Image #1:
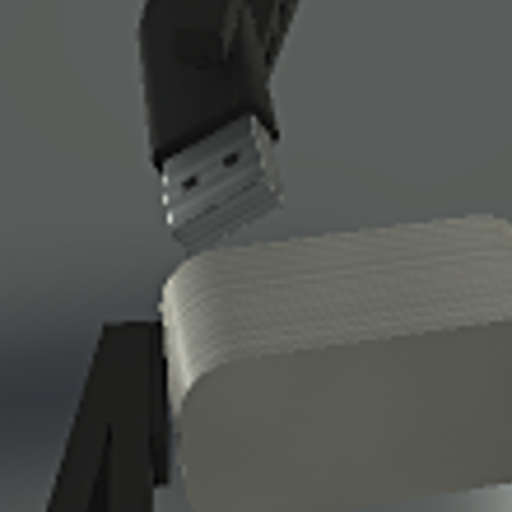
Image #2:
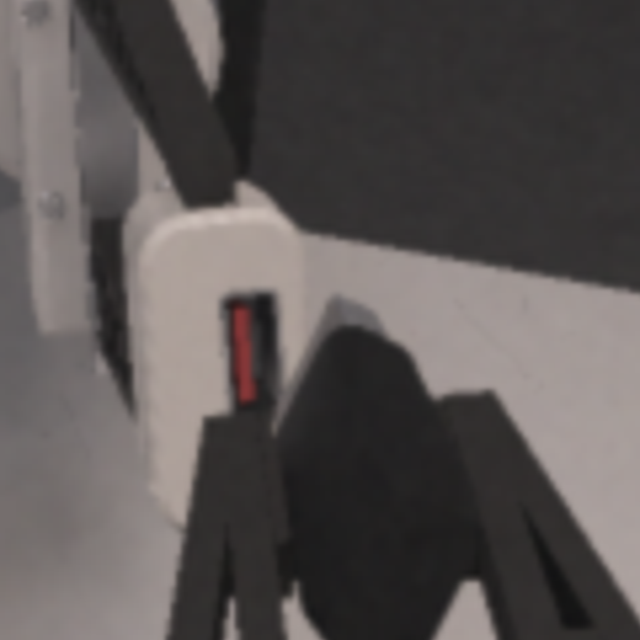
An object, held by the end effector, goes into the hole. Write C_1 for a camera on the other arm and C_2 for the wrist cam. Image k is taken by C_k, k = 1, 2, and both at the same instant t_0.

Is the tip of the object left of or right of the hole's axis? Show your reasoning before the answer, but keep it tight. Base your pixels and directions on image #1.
Tip at (227, 218), hole at (327, 329)
Gap along the axis ≈ 24.0 mm
Pushed straight in, it lands at (263, 361)
Its miss has a component of 70.7 px left
Scale that way ≈ 10.91 px/mm
Offset = 70.7 / 10.91 = 6.5 mm
Final answer: left
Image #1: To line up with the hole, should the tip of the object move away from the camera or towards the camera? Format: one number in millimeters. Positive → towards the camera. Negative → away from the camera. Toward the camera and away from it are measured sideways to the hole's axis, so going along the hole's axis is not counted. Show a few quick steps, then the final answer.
Image #1: tip at (227, 218), hole at (327, 329)
Image #2: tip at (325, 361), hole at (253, 356)
Let g be the gap along the axis, d the offset away from image #1's camera, and s the offset to the right in image #1
s ≈ -6.5 mm
In image #1 it looks 14.1 mm out along the axis: 0.63 g - 0.78 d - 0.03 s = 14.1
In image #2 it looks 3.9 mm out along the axis: 0.33 g + 0.59 d + 0.73 s = 3.9
Solving: g = 23.8 mm, d = 1.4 mm
Final answer: 1.4
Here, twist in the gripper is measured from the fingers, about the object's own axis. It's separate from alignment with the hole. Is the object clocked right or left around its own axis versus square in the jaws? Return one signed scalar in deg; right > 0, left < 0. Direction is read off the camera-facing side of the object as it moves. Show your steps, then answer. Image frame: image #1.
Across its tip, its midline runs from (180, 245) to (276, 191)
Square in the fingers, that would run from (171, 224) to (283, 212)
So it's rolled about 30° left
Final answer: -30
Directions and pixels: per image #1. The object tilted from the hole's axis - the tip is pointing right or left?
left
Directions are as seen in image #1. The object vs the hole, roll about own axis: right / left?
left
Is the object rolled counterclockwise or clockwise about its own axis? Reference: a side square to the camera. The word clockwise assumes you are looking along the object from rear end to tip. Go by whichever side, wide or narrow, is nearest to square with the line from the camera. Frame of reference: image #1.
clockwise
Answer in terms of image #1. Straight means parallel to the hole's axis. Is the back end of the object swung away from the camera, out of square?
No
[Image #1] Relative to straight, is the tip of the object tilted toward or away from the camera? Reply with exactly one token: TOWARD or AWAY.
AWAY
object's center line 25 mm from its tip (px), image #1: (204, 83)
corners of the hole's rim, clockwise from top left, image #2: (224, 298), (274, 292), (282, 413), (233, 420)
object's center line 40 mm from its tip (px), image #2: (391, 558)
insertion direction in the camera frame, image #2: [-0.19, -0.05, 0.98]
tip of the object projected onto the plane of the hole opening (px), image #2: (274, 294)
